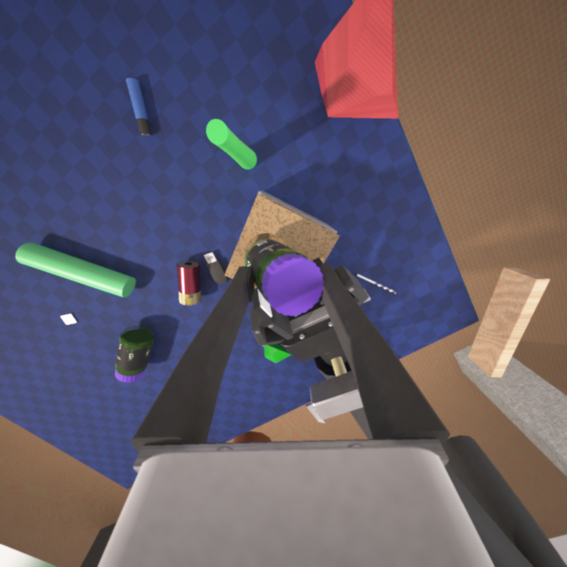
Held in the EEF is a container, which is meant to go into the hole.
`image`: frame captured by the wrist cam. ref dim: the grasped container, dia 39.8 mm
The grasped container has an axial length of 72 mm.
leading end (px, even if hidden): (265,260)
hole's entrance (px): (266,255)
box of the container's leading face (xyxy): [246, 240, 284, 279]
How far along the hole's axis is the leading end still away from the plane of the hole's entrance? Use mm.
Hard to tell at this size: about 0 to 23 mm. A closer look would help.
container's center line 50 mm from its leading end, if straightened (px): (261,281)
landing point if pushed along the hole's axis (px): (266,256)
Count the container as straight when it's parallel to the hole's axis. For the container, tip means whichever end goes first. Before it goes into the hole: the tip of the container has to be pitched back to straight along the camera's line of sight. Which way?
Toward the lens
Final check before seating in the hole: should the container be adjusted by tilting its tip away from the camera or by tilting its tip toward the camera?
It should be adjusted by tilting its tip 7.5° toward the camera.
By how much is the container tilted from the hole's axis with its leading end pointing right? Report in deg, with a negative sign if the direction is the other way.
-17.6
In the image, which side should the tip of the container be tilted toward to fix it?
Right
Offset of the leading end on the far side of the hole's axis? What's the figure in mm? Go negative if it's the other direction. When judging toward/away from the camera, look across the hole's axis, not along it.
+1.7
